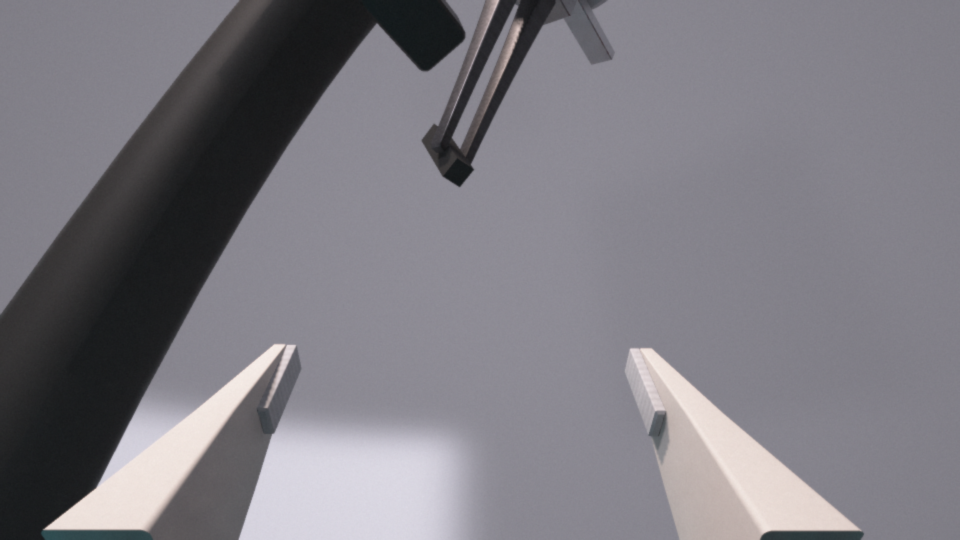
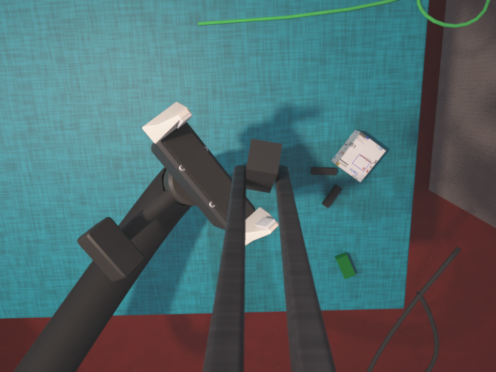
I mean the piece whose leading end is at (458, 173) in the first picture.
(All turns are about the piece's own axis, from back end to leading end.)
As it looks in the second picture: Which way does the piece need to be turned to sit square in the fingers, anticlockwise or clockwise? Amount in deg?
anticlockwise, 9 degrees
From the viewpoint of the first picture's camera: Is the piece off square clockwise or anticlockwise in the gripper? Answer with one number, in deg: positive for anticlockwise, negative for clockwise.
9
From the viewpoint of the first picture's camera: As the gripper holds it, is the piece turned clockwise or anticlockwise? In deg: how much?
anticlockwise, 9 degrees
